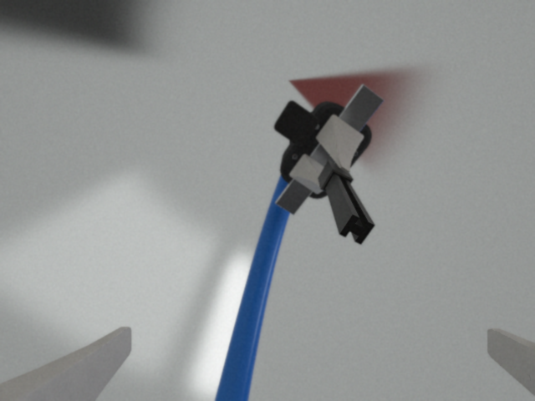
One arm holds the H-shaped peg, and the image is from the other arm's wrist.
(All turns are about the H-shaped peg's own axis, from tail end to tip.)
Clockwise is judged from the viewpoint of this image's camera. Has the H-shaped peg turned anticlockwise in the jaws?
yes
